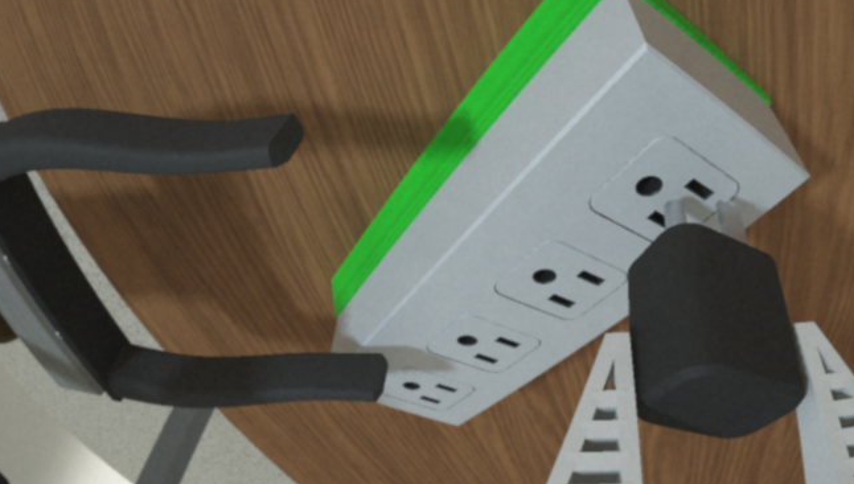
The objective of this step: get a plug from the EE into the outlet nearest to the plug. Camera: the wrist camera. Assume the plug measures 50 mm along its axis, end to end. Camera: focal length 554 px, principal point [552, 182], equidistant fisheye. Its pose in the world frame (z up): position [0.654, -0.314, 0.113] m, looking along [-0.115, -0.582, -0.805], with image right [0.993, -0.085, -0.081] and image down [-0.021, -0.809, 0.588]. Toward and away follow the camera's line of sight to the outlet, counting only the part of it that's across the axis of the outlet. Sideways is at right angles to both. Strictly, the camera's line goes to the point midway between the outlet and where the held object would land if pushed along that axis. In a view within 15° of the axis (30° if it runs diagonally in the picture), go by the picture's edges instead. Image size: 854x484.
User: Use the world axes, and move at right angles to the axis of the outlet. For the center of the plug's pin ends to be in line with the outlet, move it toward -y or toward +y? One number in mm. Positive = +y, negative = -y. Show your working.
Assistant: Move to the right ≈ -5.0 mm, along [0.95, 0.29, -0.09]
Move away from the viewer ≈ -2.9 mm, along [0.27, -0.95, -0.15]
y: -5.0 × 0.29 + -2.9 × -0.95 = 1.3 mm
So: 1.3
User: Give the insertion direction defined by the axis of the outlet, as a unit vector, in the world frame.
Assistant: [-0.13, 0.12, -0.98]
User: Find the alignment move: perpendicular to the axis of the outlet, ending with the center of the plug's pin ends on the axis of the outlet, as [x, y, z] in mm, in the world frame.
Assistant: [-5.5, 1.3, 0.9]
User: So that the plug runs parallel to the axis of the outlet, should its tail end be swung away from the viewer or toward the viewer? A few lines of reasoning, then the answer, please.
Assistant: If it were straight, the plug would be seen about 49° from end-on
It's seen about 45° from end-on
Its tail end leans 49 - 45 = 4° toward the viewer, so its leading end points away from the viewer
So: Away
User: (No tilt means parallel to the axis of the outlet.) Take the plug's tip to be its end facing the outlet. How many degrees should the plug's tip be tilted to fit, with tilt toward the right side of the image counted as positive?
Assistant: -6°
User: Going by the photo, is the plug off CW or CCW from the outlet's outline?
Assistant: It's off 11° CCW.
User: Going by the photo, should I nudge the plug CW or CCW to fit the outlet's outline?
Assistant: Nudge it 11° CW.
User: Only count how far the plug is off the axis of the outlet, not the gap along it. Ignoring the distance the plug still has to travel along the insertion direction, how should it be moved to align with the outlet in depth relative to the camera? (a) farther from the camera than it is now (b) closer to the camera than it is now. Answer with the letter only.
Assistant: b
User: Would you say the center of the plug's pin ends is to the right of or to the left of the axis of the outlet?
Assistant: Right
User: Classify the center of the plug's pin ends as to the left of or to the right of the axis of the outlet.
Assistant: Right
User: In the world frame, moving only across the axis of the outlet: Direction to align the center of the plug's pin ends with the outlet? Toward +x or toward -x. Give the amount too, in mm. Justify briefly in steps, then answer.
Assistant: Move to the right ≈ -5.0 mm, along [0.95, 0.29, -0.09]
Move away from the viewer ≈ -2.9 mm, along [0.27, -0.95, -0.15]
x: -5.0 × 0.95 + -2.9 × 0.27 = -5.5 mm
So: -x, 5.5 mm
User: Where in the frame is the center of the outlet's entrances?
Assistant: [666, 196]
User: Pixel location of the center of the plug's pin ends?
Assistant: [693, 214]
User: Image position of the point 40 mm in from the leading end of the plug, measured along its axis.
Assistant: [715, 365]
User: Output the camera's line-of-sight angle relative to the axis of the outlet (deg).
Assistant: 46°
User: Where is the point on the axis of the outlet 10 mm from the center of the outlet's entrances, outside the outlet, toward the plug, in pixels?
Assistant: [675, 227]
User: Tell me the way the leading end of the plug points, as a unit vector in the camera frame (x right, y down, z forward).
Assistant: [0.07, -0.66, 0.75]
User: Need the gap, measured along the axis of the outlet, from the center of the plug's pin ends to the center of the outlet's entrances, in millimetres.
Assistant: 5.5 mm
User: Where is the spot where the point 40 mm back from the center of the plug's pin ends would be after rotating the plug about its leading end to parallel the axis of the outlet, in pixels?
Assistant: [739, 365]
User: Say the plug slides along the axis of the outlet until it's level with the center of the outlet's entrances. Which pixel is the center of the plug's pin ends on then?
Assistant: [688, 198]
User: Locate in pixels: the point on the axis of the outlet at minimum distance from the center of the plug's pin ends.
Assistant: [671, 213]
